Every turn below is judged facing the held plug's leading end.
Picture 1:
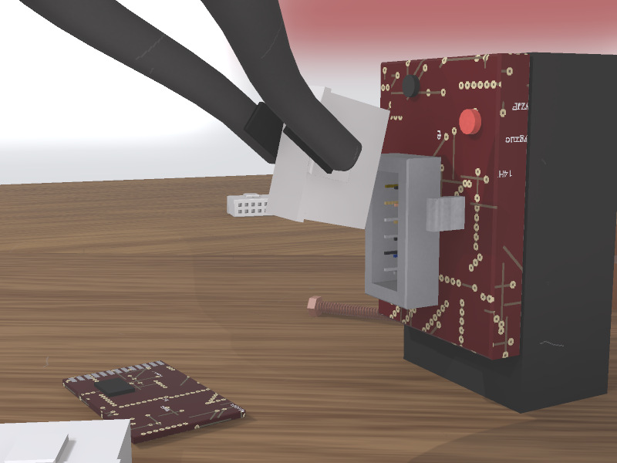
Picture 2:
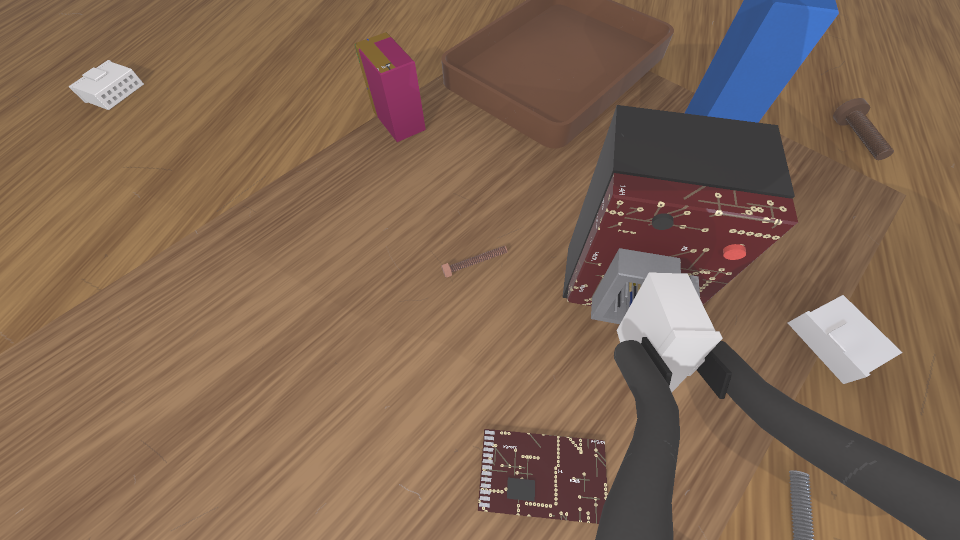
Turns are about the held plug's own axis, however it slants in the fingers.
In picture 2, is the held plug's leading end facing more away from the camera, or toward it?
Away
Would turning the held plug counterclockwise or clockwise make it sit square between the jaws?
Clockwise
